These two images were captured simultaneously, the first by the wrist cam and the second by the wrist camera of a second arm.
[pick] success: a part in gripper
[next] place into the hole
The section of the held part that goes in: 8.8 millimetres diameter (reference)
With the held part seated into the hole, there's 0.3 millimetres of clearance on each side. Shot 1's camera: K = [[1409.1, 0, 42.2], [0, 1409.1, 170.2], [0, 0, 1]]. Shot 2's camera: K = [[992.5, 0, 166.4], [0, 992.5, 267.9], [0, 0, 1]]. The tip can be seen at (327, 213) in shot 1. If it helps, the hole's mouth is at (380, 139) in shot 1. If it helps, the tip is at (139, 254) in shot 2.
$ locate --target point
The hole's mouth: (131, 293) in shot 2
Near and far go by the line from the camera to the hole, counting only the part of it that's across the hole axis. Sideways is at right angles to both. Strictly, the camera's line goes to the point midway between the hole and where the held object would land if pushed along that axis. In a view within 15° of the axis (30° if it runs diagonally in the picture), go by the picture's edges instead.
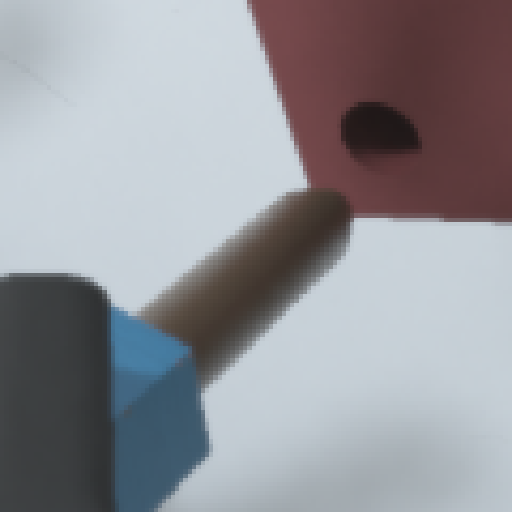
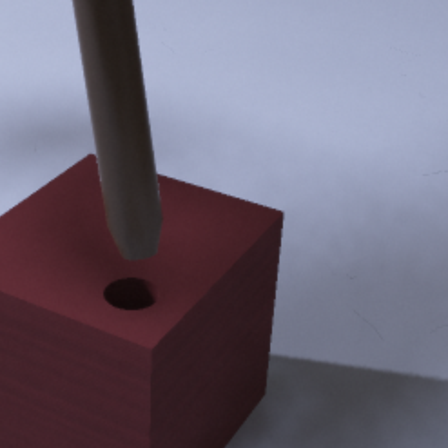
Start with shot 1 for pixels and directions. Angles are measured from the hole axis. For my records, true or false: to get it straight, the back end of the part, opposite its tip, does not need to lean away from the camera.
False

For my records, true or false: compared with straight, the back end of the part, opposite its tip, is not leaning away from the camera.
True

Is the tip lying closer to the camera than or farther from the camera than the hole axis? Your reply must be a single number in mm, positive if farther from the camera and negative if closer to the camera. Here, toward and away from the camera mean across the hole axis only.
3.6
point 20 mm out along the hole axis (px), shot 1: (294, 246)
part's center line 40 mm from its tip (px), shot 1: (148, 370)
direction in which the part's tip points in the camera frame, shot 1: [0.53, -0.30, 0.79]
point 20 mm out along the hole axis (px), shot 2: (131, 188)
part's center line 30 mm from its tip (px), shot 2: (111, 63)
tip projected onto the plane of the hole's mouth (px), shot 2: (139, 305)
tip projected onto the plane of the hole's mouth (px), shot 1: (368, 161)
